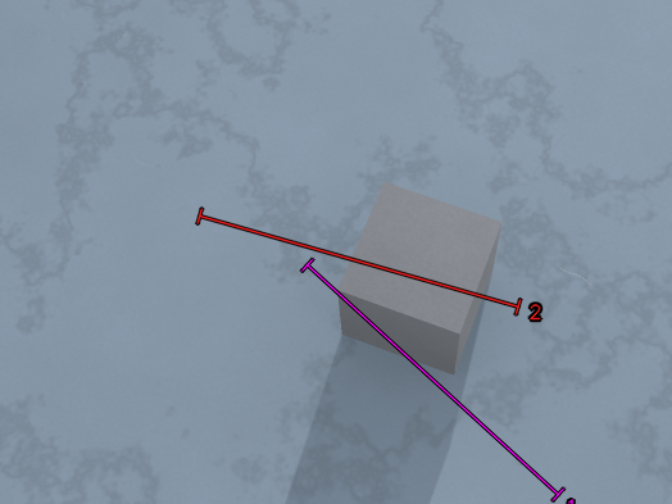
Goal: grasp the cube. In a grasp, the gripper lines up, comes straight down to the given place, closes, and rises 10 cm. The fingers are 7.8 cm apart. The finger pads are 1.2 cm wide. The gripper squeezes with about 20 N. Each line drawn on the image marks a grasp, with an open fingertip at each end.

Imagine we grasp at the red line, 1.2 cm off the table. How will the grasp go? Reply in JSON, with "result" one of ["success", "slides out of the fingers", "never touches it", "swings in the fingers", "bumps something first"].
{"result": "success"}
